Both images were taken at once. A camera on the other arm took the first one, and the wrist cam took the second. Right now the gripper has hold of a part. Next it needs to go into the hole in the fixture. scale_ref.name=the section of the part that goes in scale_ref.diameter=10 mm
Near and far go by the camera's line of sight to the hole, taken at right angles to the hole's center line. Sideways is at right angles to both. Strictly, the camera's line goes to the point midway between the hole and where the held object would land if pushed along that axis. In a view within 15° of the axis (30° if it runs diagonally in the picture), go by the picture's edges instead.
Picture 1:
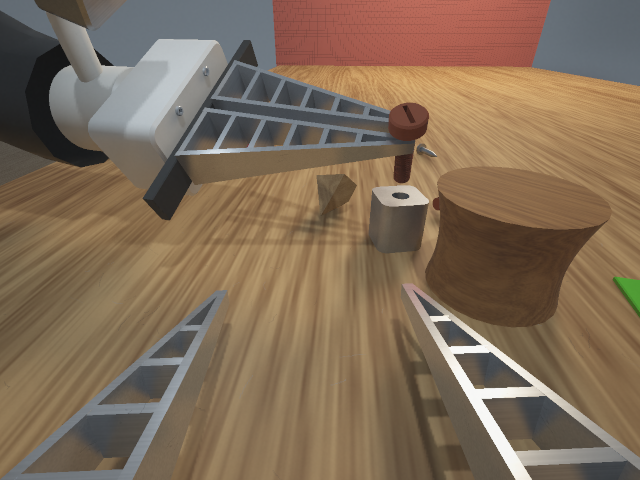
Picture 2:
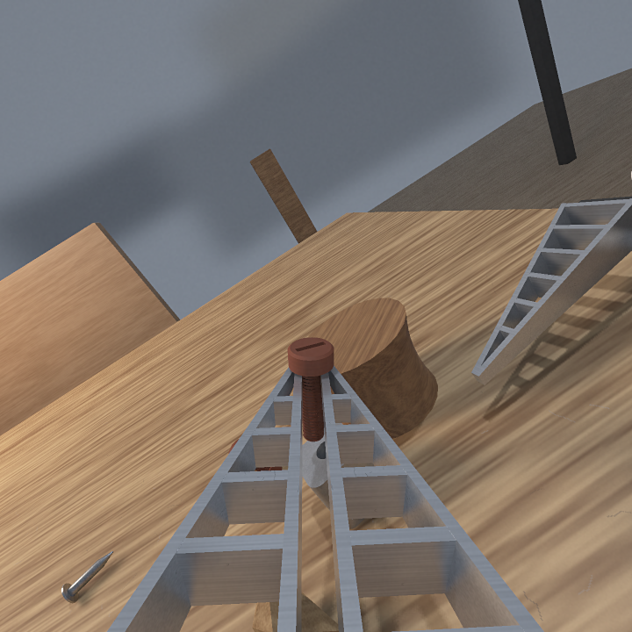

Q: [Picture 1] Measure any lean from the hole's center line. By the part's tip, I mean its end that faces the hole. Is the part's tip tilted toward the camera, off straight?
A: No.
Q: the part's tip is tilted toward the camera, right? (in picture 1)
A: no
